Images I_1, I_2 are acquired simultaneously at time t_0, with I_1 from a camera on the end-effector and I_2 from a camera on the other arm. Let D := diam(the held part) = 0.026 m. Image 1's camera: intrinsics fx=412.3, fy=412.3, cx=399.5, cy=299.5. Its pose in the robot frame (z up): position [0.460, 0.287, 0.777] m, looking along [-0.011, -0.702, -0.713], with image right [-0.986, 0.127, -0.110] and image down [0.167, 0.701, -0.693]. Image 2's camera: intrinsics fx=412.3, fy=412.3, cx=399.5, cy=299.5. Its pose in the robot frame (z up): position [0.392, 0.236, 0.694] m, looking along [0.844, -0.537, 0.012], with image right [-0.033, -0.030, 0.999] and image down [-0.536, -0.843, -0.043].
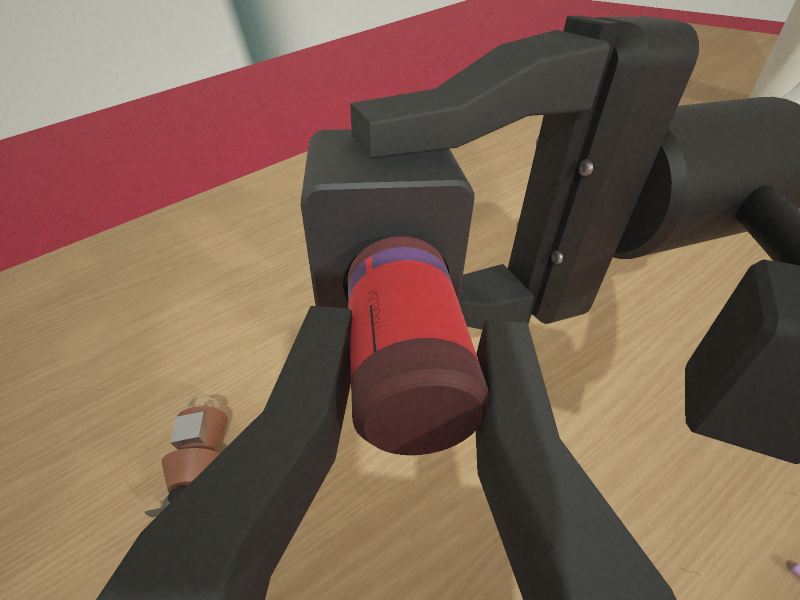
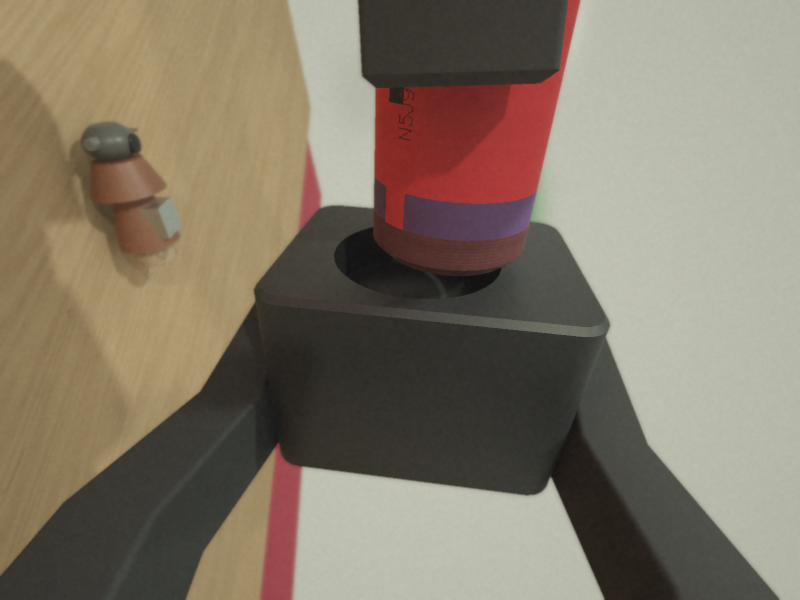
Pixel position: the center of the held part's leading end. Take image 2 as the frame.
(446, 246)
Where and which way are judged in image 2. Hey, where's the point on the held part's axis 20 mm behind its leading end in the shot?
(461, 125)
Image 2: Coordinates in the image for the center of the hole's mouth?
(417, 255)
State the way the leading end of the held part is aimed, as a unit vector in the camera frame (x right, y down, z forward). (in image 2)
[-0.05, 0.85, 0.53]
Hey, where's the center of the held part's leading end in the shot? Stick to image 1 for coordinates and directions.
(396, 274)
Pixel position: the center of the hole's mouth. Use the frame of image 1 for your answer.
(397, 284)
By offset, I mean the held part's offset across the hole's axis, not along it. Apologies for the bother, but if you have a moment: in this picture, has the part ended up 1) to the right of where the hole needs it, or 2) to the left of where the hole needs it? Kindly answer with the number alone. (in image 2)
1
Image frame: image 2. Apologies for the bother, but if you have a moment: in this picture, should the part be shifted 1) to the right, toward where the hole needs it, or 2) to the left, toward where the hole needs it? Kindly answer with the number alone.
2
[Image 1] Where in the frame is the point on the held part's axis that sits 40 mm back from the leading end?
(419, 398)
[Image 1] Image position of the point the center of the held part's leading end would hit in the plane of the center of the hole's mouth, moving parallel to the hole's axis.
(396, 269)
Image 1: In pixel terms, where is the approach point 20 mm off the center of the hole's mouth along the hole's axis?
(406, 335)
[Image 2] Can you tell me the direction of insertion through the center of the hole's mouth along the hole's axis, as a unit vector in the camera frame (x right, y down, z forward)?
[-0.05, 0.84, 0.53]
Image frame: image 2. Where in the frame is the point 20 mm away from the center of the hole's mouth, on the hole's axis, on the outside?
(426, 137)
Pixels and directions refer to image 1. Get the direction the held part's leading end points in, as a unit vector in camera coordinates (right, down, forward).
[-0.11, -0.64, 0.76]
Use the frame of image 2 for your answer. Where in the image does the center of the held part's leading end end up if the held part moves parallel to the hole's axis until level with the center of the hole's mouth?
(445, 256)
